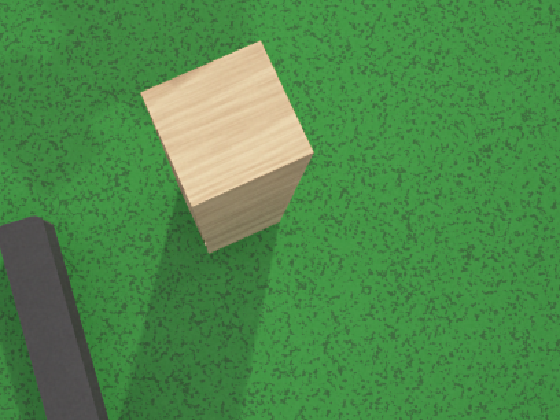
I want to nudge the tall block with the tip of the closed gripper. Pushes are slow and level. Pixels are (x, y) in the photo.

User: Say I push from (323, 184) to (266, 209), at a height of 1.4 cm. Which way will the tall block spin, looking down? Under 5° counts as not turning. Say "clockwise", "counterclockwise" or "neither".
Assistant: clockwise
